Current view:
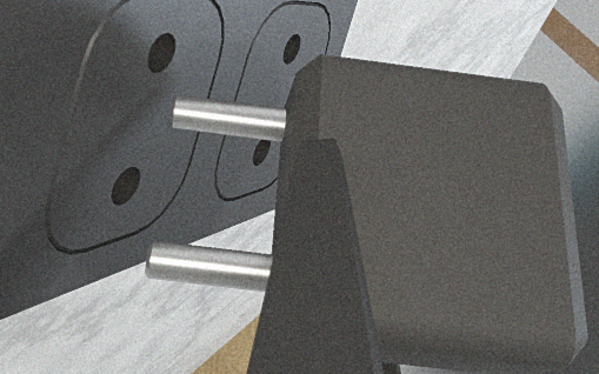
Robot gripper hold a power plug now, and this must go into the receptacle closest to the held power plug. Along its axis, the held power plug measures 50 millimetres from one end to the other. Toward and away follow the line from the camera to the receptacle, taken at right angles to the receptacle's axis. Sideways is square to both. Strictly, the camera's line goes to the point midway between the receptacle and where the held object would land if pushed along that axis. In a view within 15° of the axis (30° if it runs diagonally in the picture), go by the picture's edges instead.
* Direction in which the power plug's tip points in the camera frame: [-0.99, -0.13, -0.05]
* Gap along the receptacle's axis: 7.9 mm
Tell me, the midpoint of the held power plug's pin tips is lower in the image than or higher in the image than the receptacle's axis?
Lower
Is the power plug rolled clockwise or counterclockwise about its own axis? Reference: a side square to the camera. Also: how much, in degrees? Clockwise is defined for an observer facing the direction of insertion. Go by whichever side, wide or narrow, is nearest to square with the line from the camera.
Clockwise, 17 degrees
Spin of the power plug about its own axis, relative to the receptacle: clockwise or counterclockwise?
Clockwise
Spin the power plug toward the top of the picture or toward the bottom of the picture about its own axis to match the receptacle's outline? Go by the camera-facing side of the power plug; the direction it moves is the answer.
Down
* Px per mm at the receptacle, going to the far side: 4.2
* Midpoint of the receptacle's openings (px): x=143, y=120
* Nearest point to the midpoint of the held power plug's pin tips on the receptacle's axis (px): x=189, y=143
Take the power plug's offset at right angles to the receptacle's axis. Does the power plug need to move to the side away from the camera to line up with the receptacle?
Yes
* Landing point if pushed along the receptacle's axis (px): x=113, y=156
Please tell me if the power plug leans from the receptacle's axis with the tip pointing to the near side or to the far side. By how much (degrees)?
Near side, 28 degrees
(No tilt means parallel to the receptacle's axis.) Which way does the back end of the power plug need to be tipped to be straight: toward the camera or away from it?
The back end needs to be tipped toward the camera.
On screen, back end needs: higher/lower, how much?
Lower, 20°
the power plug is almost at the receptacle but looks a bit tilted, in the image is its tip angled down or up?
its tip is angled down.
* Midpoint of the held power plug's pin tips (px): x=159, y=181
